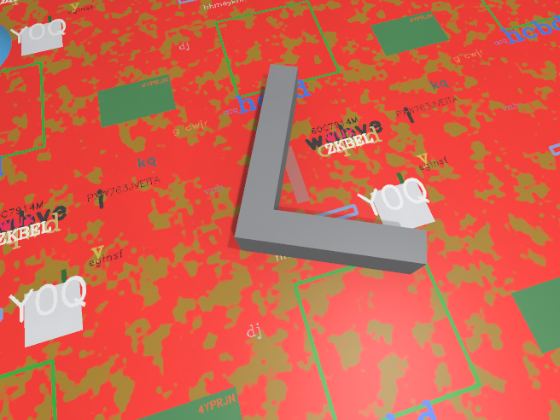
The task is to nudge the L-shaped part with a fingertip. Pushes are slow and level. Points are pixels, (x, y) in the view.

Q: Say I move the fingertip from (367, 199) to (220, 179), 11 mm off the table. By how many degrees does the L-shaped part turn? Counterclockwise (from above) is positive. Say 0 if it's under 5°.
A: 0
